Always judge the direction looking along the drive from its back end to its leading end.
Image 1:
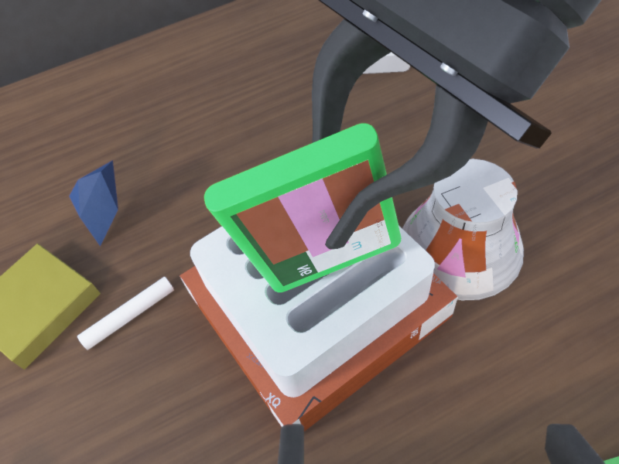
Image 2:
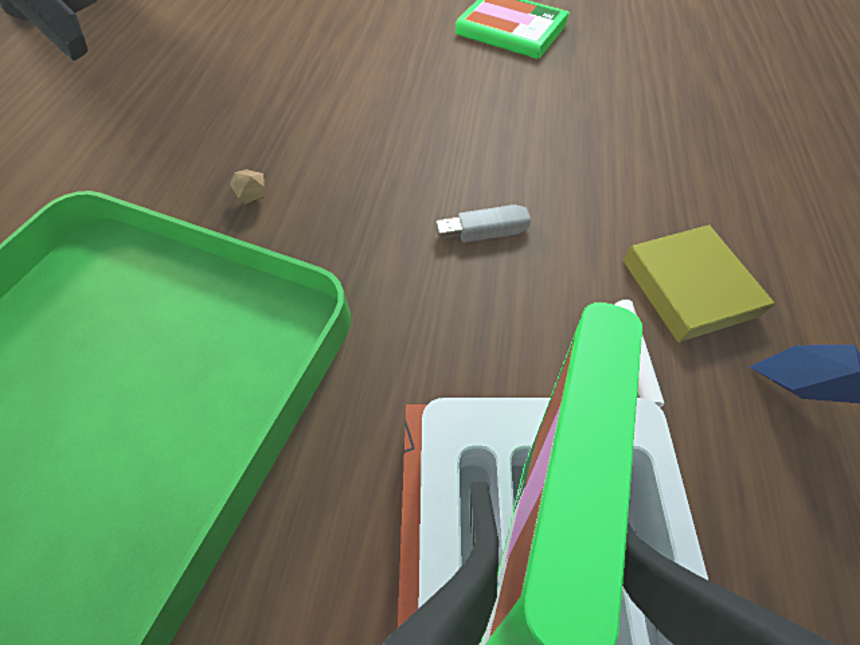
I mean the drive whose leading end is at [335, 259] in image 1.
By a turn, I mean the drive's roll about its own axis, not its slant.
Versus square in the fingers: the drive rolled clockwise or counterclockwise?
clockwise
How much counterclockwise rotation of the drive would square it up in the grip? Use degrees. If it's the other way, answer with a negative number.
20
